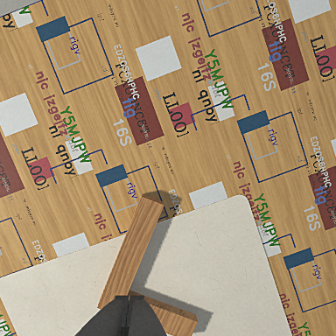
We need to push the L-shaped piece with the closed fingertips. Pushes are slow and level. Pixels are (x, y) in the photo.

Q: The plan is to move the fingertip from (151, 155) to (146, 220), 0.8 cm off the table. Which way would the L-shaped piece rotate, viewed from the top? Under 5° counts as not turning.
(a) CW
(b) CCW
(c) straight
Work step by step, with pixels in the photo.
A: In the photo, it goes mostly down.
The center of mass is at (141, 278).
The push's line passes through the center of mass.
Pushing down, through the center of mass, slides it with almost no turn.
Answer: c
